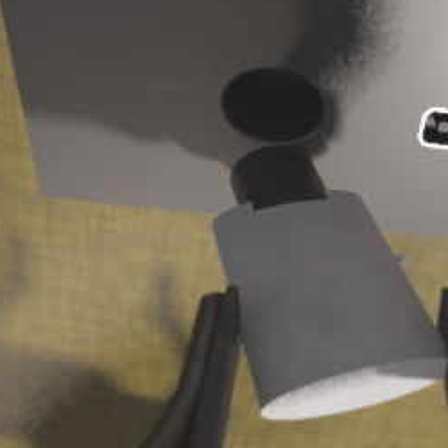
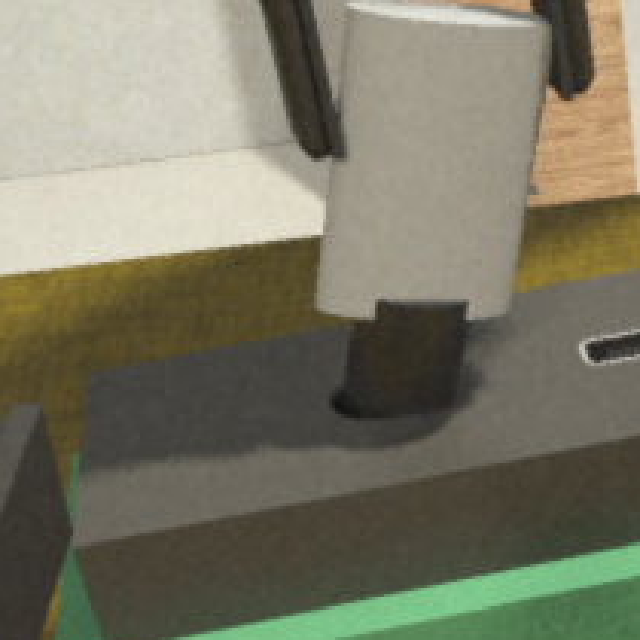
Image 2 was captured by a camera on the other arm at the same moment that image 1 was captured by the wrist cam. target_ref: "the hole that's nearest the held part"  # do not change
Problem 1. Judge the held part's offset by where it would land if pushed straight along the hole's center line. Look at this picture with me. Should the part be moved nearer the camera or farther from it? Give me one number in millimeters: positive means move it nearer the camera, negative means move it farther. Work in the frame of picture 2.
-10.2 mm
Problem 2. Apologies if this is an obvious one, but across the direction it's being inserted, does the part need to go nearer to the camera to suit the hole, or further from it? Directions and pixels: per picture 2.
further
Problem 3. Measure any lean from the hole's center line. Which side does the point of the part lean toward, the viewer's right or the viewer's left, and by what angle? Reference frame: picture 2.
The viewer's left, 16°
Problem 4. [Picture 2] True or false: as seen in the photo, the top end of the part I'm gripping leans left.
False
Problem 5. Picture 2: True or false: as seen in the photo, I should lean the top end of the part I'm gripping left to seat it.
True
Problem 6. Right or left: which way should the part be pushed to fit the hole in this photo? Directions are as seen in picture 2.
It should be pushed to the left.
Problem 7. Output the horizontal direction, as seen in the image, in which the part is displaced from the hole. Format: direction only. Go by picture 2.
right
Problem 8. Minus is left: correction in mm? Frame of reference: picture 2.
-0.7 mm
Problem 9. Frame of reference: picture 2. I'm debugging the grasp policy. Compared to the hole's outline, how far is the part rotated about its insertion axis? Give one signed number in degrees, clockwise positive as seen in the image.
-7°
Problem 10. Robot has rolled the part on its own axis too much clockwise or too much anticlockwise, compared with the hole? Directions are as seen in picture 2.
anticlockwise
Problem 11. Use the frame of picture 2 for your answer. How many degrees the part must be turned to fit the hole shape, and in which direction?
7° clockwise
